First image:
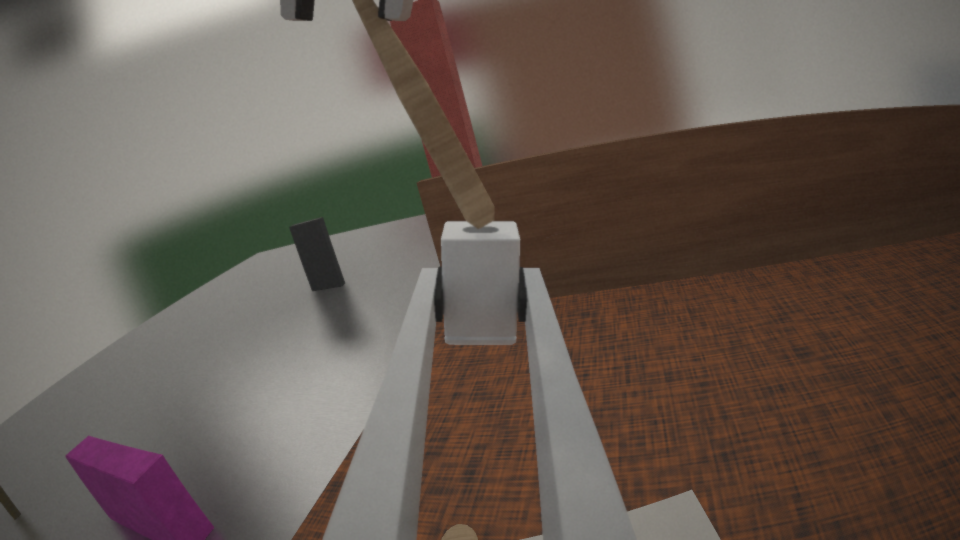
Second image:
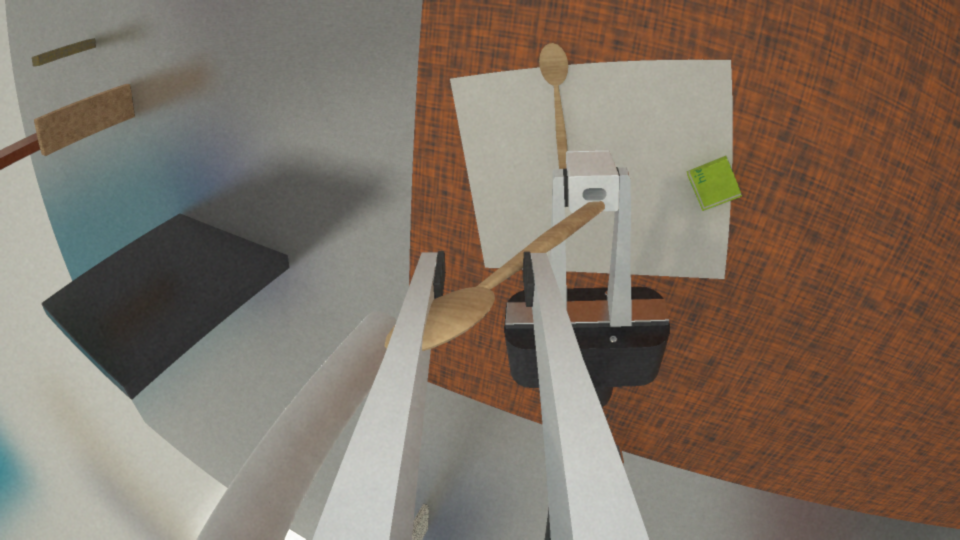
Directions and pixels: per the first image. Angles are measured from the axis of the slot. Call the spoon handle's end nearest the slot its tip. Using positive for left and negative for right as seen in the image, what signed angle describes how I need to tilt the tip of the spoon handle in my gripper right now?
28°

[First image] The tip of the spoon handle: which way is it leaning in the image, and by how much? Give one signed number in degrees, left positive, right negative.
-28°

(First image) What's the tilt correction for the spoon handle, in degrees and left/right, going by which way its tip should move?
28° left

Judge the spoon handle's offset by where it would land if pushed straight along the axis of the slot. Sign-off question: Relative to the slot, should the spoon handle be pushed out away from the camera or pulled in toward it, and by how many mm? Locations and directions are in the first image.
Out away from the camera, 4.0 mm

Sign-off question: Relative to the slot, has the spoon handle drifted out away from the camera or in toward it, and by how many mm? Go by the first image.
In toward the camera, 4.0 mm

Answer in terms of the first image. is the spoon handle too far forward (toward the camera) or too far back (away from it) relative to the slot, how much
too far forward, 4.0 mm

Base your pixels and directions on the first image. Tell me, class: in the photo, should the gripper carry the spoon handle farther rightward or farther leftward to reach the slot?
It should carry it farther leftward.

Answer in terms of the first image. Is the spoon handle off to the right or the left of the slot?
It's off to the right.

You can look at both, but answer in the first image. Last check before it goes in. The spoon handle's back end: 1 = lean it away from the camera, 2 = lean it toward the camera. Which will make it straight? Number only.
2

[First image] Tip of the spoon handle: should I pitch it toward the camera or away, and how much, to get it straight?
Away, 8°

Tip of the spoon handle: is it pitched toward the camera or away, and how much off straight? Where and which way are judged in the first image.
Toward, 8°
